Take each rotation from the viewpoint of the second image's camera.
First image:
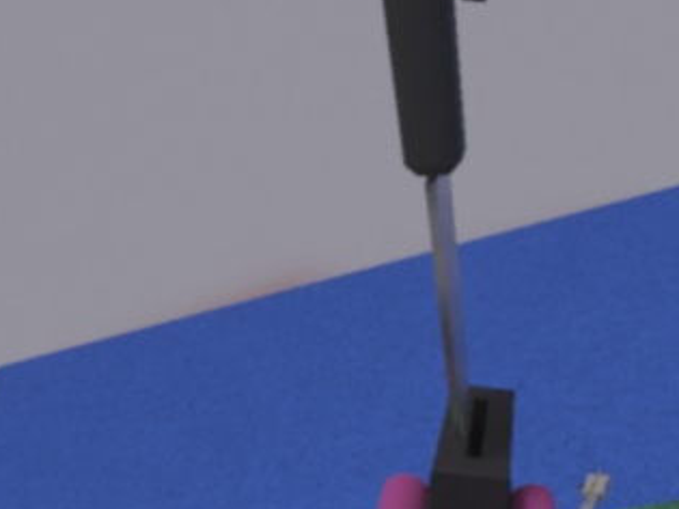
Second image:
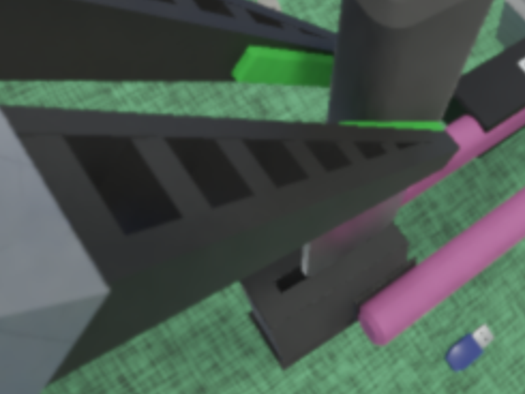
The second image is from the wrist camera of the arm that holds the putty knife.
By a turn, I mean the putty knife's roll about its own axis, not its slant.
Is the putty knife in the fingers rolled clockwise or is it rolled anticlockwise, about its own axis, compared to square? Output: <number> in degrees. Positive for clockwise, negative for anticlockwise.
0

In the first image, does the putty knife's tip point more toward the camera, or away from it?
away

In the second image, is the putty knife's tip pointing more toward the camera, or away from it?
away
